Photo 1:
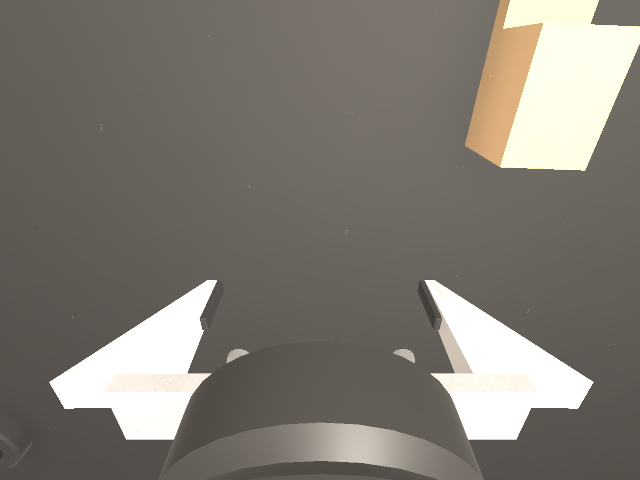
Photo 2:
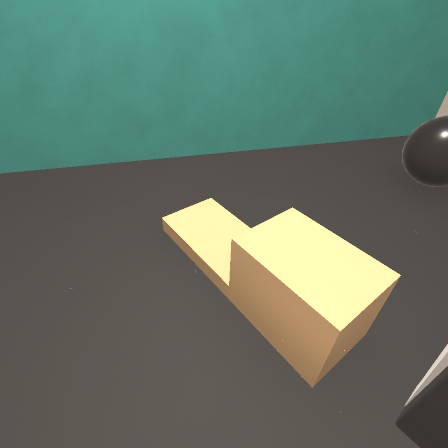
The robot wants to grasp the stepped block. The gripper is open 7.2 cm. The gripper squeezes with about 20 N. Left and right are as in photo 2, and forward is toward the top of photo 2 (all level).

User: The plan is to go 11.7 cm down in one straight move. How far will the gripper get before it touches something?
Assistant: All the way
